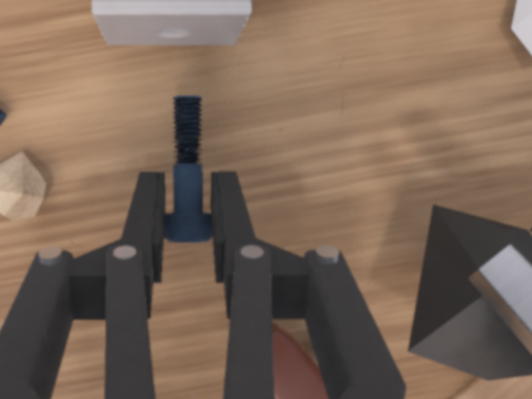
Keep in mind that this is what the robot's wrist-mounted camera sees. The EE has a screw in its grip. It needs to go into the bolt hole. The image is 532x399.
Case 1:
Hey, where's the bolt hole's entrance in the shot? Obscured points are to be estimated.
[172, 33]
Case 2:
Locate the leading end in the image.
[187, 96]
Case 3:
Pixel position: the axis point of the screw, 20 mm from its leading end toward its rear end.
[187, 173]
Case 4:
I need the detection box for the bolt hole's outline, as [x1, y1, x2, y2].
[157, 29, 188, 36]
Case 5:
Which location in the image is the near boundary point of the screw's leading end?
[187, 94]
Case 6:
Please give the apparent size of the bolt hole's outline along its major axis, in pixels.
31
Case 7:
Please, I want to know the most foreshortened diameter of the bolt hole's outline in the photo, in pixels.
7
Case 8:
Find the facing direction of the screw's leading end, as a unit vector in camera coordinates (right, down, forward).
[-0.01, -1.00, 0.03]
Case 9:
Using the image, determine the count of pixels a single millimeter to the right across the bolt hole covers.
3.8
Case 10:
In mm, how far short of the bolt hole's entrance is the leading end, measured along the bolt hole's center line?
17 mm
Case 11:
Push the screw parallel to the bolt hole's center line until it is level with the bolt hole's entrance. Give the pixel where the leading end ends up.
[187, 31]
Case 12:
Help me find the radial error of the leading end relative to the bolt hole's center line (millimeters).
4
